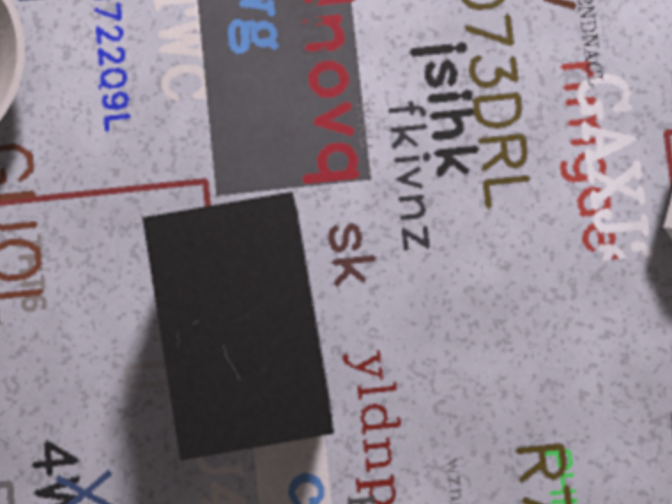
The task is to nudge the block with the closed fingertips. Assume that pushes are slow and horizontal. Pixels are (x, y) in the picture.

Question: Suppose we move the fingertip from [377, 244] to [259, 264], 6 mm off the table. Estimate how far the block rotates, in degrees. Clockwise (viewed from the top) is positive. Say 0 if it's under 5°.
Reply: -19

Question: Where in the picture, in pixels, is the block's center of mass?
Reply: [246, 319]

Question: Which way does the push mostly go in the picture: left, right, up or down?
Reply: left
